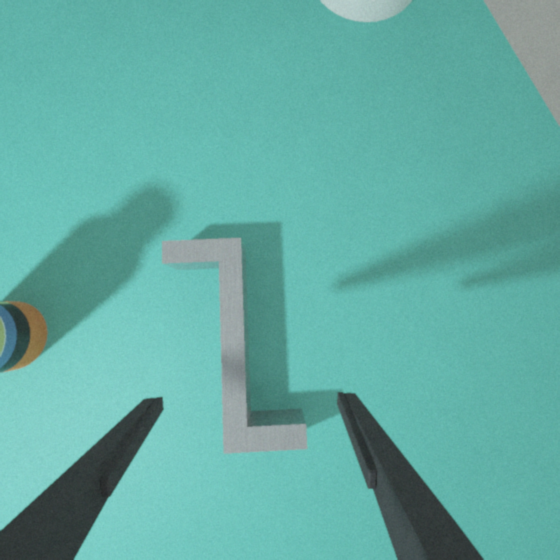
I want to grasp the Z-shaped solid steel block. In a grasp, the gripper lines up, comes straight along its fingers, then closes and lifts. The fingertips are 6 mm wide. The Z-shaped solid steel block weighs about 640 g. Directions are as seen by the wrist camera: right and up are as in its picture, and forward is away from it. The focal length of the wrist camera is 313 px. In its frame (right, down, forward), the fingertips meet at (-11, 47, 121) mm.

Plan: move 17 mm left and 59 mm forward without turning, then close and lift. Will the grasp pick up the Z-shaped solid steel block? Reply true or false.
false

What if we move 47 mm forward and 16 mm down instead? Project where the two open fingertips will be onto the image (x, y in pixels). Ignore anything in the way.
(196, 399) and (321, 396)

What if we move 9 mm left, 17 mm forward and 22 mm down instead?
(157, 437) and (309, 433)

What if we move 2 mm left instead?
(158, 402) and (331, 398)

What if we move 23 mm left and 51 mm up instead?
(104, 271) and (278, 268)
